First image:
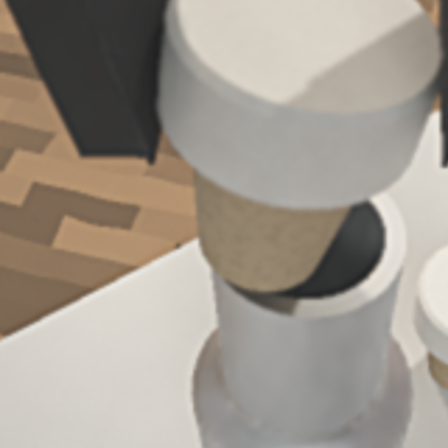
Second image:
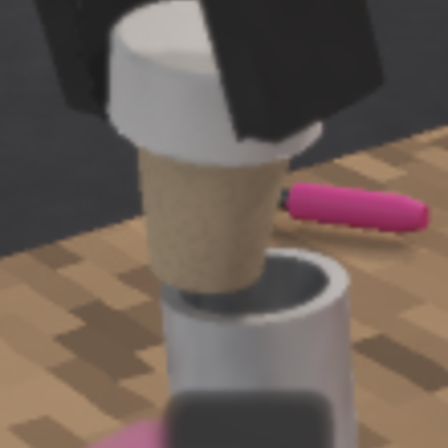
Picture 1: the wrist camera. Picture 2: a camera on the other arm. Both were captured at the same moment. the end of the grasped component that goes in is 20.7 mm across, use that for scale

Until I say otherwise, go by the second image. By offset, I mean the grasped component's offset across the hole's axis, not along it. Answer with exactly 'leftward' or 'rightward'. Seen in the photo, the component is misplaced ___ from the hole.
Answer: leftward
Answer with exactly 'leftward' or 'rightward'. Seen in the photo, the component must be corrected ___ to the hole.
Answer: rightward
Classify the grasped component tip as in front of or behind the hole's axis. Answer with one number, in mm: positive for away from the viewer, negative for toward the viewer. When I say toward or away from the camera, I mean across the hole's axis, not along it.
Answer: +2
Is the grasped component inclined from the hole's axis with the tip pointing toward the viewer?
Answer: No
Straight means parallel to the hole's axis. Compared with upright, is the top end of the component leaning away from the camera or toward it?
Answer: toward
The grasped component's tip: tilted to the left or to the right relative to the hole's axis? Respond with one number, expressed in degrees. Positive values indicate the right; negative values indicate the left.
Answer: -8
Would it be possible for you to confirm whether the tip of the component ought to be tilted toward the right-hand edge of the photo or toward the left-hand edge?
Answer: It ought to be tilted toward the right-hand edge.
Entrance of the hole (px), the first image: (307, 233)
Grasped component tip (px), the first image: (259, 240)
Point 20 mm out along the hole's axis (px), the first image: (311, 126)
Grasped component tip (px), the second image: (205, 265)
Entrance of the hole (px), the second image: (254, 284)
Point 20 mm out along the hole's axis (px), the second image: (244, 151)
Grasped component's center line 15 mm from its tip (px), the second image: (212, 170)
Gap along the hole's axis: 3 mm
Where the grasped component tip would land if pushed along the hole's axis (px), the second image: (207, 281)
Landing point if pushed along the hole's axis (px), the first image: (260, 252)
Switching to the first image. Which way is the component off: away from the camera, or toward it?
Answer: toward
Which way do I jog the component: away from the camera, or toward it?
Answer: away
